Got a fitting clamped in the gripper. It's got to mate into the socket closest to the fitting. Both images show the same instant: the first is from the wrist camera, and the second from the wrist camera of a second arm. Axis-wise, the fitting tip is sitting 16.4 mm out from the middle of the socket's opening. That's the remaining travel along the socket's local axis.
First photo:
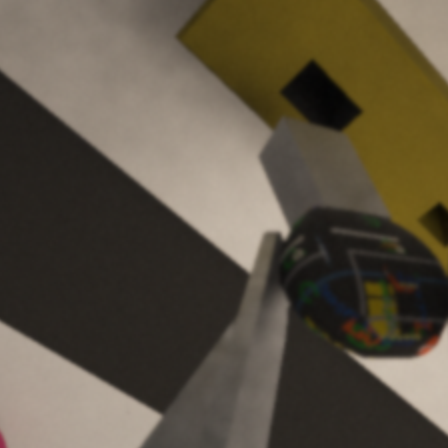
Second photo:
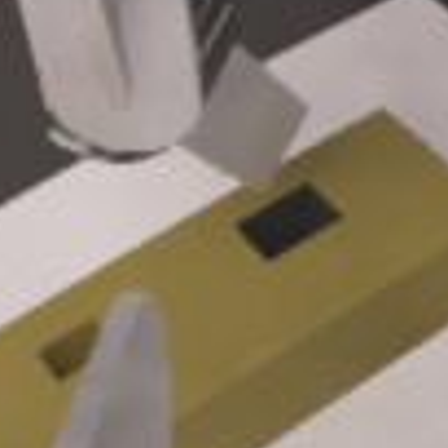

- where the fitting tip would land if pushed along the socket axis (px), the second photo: [271, 206]
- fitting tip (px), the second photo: [264, 140]
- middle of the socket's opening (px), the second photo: [288, 221]
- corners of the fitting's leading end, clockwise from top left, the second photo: [264, 90], [310, 110], [264, 191], [220, 169]

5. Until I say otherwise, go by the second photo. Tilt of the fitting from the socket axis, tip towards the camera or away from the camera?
away

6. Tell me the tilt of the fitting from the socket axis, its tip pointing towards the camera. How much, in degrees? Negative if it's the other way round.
-19

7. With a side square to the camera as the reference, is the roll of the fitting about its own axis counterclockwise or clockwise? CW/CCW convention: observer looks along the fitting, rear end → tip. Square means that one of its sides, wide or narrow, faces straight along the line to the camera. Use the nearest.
counterclockwise
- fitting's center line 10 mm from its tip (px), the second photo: [235, 117]
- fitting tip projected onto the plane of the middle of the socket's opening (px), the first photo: [307, 116]

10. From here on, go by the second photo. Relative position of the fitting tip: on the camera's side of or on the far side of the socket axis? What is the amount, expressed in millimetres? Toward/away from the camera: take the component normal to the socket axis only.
4 mm to the far side

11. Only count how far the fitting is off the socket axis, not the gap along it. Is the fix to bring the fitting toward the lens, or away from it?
Toward the lens, 4 mm.
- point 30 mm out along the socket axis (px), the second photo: [276, 94]
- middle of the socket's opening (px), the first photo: [321, 102]

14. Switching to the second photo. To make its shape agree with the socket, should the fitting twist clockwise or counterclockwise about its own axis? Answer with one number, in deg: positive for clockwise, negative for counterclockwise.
15

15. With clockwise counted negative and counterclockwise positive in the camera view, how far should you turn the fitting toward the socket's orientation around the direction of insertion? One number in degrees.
-15°
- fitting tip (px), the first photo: [302, 143]

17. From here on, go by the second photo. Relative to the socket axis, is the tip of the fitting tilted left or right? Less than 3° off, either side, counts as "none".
right

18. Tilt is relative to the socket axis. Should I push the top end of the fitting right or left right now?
Right
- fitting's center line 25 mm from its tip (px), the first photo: [344, 230]
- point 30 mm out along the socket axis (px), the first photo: [312, 153]
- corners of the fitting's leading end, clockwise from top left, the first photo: [283, 115], [343, 133], [318, 168], [259, 154]

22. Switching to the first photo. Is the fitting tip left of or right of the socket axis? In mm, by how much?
2 mm left
